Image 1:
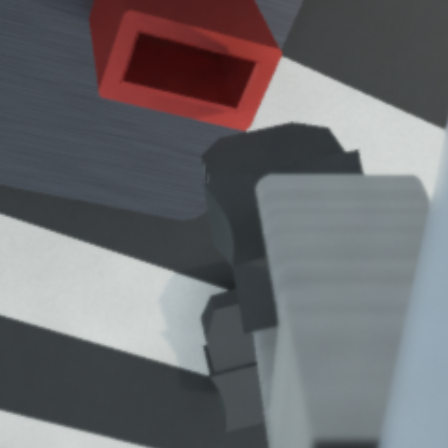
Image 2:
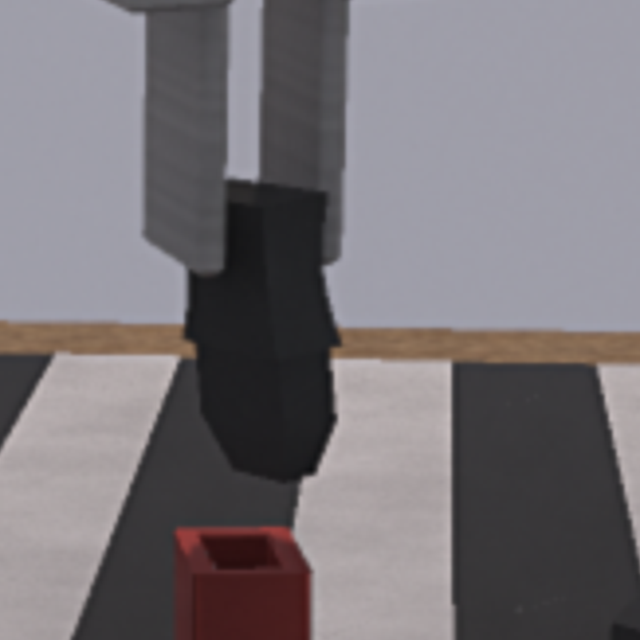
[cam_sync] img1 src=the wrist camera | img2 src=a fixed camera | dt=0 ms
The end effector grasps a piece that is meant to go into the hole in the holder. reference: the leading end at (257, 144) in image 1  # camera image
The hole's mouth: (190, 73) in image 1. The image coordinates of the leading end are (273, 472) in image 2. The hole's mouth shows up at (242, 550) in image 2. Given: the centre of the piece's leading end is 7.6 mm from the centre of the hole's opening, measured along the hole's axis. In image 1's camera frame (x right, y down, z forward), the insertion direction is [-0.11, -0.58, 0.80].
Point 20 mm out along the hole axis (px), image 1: (211, 141)
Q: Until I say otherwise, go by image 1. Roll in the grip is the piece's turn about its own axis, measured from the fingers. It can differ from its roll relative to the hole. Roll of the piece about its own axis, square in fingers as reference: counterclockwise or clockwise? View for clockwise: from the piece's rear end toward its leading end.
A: Counterclockwise
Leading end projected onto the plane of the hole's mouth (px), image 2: (273, 529)
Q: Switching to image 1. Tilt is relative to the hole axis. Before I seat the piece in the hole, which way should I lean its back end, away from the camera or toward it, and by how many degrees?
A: Away from the camera, by 6 degrees.
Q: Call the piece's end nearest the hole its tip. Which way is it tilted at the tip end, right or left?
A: left
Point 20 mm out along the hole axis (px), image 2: (243, 397)
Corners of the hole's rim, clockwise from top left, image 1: (139, 33), (257, 64), (237, 110), (123, 82)
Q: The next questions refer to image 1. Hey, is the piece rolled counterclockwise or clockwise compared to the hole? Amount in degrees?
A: Counterclockwise, 28 degrees
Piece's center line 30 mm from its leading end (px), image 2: (252, 249)
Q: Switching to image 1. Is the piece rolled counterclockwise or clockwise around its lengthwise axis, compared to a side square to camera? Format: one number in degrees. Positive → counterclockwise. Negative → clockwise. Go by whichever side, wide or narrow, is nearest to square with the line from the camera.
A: -17
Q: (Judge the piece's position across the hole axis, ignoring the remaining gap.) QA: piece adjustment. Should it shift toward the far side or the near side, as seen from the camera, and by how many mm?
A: Near side, 11.5 mm
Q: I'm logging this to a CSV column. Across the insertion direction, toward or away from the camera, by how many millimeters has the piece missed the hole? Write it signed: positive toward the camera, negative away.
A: -11.5
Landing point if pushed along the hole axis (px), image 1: (247, 119)
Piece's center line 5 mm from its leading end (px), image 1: (264, 158)
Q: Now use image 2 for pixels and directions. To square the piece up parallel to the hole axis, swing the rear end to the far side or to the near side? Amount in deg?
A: Far side, 2 degrees
